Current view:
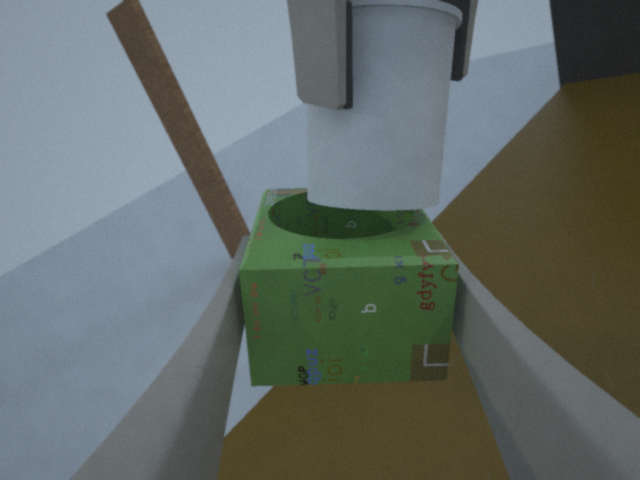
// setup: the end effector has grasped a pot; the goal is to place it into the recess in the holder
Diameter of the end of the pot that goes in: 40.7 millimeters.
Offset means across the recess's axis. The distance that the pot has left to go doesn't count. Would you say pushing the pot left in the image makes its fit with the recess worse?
No
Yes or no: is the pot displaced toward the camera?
Yes
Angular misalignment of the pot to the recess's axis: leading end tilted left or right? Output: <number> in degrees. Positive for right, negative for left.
-1.5
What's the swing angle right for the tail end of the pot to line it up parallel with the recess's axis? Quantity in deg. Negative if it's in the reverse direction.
-1.5
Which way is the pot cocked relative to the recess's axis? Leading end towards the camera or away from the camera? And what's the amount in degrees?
11.1 degrees towards
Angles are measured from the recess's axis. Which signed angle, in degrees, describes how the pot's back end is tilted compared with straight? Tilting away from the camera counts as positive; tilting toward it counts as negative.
+11.1°
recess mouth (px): [340, 210]
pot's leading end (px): [372, 200]
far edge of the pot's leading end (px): [370, 192]
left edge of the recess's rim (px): [269, 209]
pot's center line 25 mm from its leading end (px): [375, 118]
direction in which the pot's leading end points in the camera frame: [-0.02, 0.98, 0.22]
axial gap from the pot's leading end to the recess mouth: 7 mm
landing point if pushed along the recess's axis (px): [371, 220]
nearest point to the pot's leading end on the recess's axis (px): [340, 191]
